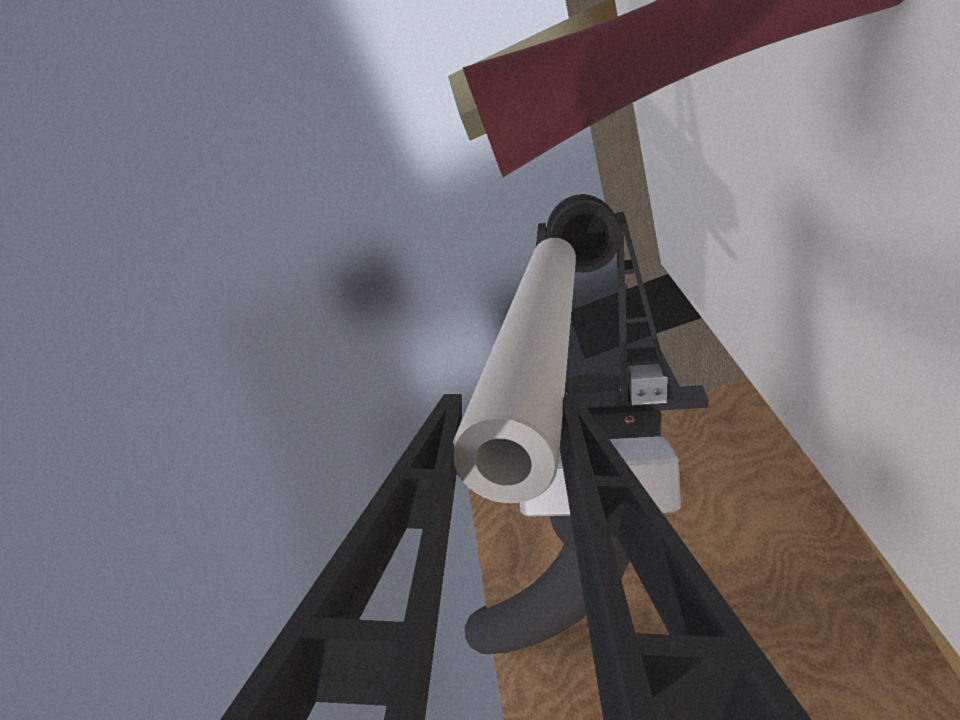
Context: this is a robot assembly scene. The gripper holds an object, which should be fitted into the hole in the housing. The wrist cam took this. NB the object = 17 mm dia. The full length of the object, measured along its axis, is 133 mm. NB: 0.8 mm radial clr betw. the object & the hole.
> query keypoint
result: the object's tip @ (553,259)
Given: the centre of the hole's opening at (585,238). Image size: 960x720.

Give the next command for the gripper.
Tilt the object's tail end 4° to the right and 3° toward the top of the picture, pivoting on its tip. Shift the object 11.7 mm to the right and 8.0 mm toward the top of the picture. Then slide it straight in.

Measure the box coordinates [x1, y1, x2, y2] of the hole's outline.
[561, 214, 609, 262]

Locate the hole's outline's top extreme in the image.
(587,214)

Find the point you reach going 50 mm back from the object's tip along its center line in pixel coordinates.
(544,298)

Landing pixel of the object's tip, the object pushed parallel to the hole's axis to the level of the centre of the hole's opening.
(553,258)

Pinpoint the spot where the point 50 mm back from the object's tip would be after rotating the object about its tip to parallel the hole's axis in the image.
(557,290)
